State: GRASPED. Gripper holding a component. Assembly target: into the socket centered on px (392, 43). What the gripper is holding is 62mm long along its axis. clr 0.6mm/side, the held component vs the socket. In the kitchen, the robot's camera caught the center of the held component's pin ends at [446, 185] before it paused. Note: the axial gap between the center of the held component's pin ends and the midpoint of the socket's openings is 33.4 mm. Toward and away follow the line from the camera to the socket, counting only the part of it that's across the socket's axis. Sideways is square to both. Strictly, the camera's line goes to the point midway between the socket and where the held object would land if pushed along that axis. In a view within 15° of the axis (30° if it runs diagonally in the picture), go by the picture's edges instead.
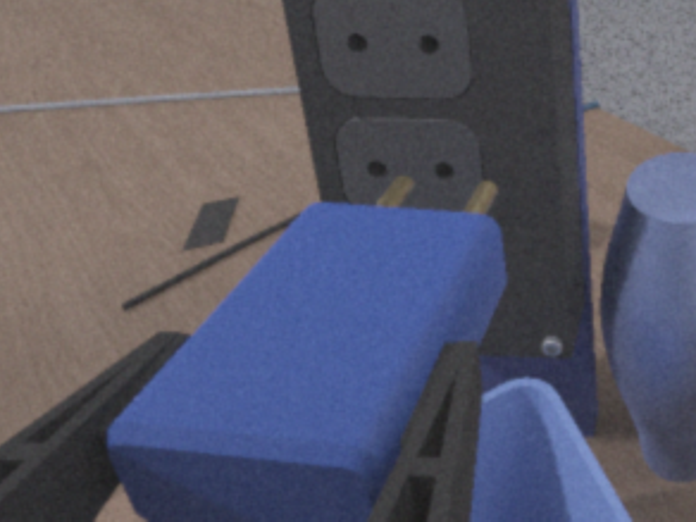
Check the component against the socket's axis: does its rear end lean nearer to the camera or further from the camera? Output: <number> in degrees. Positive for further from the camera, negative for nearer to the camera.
4.3

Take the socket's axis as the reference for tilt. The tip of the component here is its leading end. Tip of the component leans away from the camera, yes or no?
No

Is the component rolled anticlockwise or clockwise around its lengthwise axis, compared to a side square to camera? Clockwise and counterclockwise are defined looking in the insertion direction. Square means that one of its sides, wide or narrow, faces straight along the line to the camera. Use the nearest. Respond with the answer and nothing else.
Anticlockwise

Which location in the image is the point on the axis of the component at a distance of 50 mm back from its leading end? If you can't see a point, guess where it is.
[303, 406]

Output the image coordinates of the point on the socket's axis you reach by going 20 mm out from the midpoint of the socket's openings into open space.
[353, 81]

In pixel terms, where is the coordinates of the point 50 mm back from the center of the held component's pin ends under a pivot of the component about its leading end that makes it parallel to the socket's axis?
[319, 396]

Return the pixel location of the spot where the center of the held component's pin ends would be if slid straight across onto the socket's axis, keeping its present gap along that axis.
[321, 112]

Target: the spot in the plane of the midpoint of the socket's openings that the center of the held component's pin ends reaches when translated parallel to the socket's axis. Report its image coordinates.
[494, 105]
